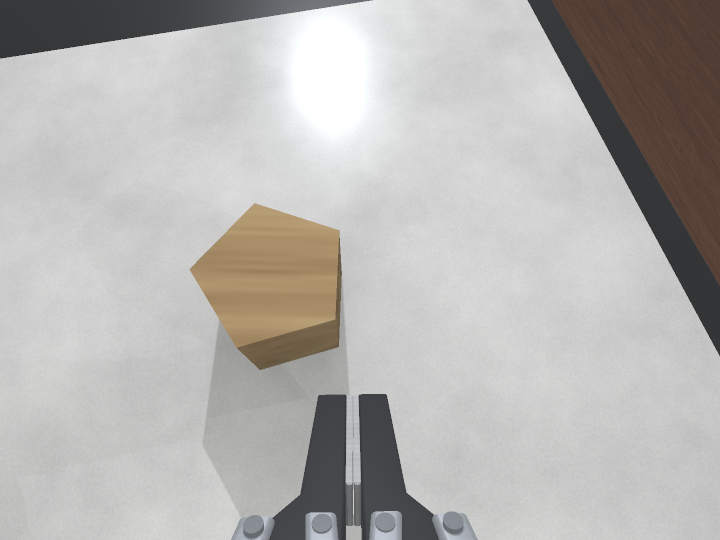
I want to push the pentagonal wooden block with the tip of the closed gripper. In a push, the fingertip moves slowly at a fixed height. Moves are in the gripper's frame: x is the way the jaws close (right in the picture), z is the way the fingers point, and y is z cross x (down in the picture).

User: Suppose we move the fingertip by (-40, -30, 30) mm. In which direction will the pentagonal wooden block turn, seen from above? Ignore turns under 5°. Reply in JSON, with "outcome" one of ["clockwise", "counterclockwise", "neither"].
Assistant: {"outcome": "clockwise"}

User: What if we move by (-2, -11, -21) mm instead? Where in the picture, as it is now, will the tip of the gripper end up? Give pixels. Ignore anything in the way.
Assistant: (346, 433)

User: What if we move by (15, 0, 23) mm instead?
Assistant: (392, 371)

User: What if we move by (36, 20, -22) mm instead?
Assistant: (471, 514)

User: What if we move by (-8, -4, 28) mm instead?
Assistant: (330, 355)

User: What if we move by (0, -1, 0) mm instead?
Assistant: (352, 411)

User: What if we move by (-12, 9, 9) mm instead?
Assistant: (318, 416)
